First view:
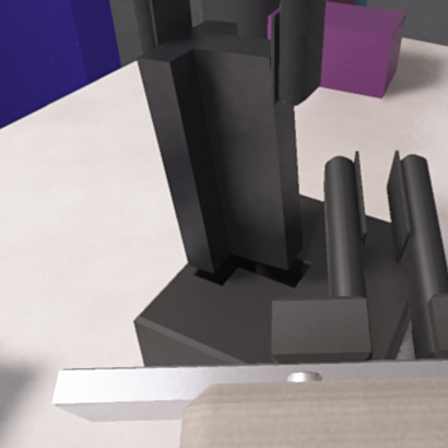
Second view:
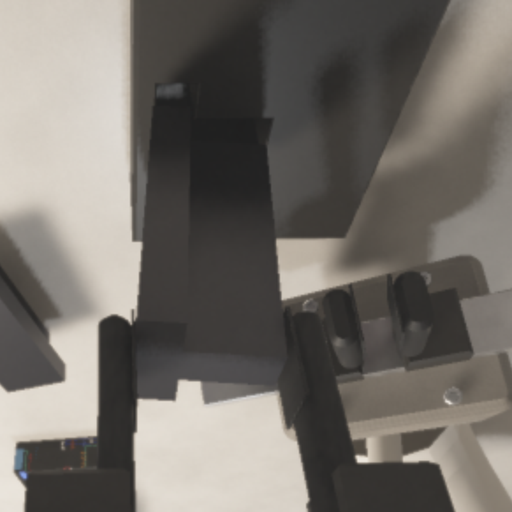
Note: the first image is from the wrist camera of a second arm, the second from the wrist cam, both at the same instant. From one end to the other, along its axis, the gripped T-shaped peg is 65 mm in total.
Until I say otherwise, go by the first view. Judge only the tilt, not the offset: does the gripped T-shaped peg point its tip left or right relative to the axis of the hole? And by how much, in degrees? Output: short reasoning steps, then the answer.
Tip at [253, 247]
50 mm back along its center line: [233, 100]
If it were straight, that would be at [251, 102]
The difference has a component of 18.3 px left
At about 3.94 px/mm, that's 18.3 / 3.94 = 4.6 mm
Its back end leans asin(4.6 / 50) = 5° that way, so its tip points right
Answer: right, 5°

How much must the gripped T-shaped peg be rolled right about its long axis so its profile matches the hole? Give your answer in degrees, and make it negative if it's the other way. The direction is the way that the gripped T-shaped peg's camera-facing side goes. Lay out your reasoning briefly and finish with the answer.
Across its tip, its midline runs from [214, 236] to [295, 258]
Matched to the hole, that would run from [214, 235] to [295, 258]
So it's rolled about 0°
Answer: 0

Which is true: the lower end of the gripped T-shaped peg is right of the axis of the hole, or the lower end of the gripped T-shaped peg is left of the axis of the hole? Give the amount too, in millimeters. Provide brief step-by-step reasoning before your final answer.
Tip at [253, 247], hole at [260, 259]
Gap along the axis ≈ 6.2 mm
Pushed straight in, it lands at [253, 261]
Its miss has a component of 6.9 px left
Scale that way ≈ 3.09 px/mm
Offset = 6.9 / 3.09 = 2.2 mm
Answer: left, 2.2 mm

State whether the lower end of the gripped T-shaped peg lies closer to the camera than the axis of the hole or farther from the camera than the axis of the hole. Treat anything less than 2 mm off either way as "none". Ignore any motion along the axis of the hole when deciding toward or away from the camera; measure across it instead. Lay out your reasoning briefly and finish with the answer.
The first view: tip at [253, 247], hole at [260, 259]
The second view: tip at [206, 160], hole at [210, 140]
Let g be the gap along the axis, d the offset away from the first view's camera, and s the offset to the right in the first view
s ≈ -2.2 mm
In the first view it looks 4.1 mm out along the axis: 0.72 g + 0.69 d + 0.01 s = 4.1
In the second view it looks 4.5 mm out along the axis: 0.58 g - 0.79 d - 0.19 s = 4.5
Solving: g = 6.3 mm, d = -0.6 mm
Answer: none
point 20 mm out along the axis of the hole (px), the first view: [260, 211]
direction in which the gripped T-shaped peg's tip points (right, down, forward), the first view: [0.04, 0.80, 0.60]
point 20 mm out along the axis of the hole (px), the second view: [219, 189]
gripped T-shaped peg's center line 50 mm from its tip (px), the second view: [207, 310]
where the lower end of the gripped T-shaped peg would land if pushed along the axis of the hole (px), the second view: [204, 145]
